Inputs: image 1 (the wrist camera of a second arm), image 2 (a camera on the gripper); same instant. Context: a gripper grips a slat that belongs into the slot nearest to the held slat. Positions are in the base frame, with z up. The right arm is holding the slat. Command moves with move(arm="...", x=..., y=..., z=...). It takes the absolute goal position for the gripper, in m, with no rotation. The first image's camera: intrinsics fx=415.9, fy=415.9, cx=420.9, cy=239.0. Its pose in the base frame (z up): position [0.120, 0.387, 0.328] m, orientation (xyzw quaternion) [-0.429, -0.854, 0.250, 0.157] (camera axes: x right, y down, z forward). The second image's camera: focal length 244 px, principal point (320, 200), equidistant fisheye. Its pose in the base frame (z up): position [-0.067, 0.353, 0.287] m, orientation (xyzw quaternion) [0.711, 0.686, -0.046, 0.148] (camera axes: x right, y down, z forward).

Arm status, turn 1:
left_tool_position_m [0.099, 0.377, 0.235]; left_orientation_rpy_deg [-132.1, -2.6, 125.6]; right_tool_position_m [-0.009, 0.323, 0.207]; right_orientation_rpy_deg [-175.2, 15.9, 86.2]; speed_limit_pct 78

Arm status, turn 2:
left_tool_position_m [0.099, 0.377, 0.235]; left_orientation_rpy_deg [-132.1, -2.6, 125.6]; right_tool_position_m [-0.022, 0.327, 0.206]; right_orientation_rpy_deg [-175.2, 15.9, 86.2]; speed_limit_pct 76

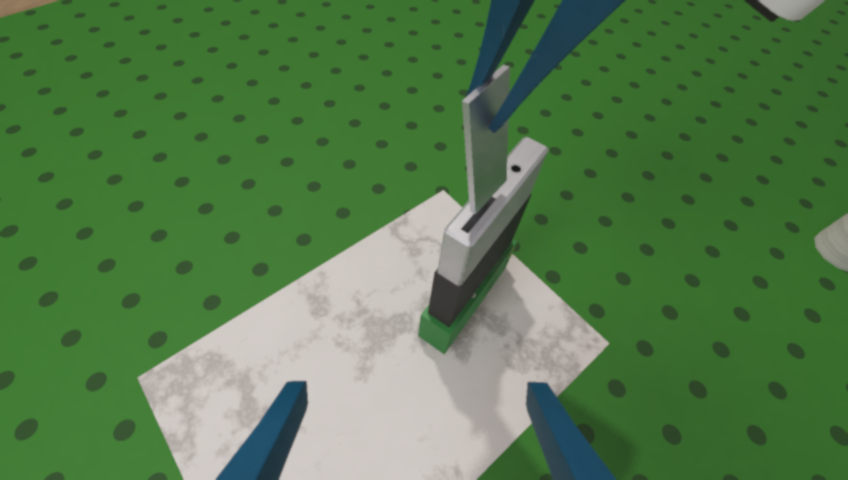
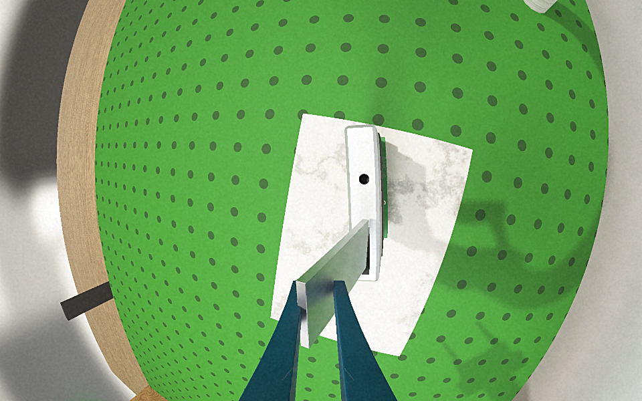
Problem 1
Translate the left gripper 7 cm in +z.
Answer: move(arm="left", x=0.099, y=0.377, z=0.305)

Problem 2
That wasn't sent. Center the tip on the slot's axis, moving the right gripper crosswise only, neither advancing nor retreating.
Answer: move(arm="right", x=-0.015, y=0.327, z=0.206)
